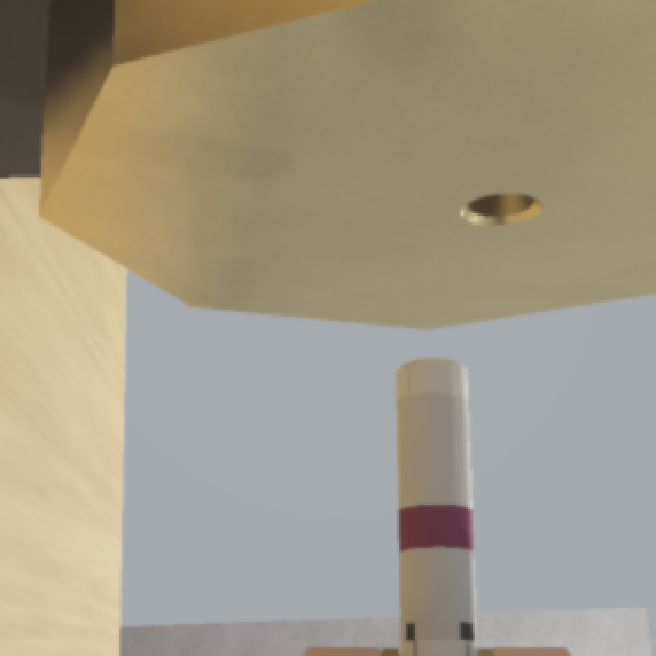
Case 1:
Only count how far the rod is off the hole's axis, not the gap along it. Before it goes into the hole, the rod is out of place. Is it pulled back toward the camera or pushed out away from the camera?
Pulled back

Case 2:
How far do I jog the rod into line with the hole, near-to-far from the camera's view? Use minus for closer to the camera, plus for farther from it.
+9 mm

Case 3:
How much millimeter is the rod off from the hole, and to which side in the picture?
11 mm to the left

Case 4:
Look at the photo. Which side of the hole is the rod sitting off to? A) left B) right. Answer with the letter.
A

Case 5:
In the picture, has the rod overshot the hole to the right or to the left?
It has overshot to the left.

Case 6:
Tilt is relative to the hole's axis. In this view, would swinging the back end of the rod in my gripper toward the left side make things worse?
Yes
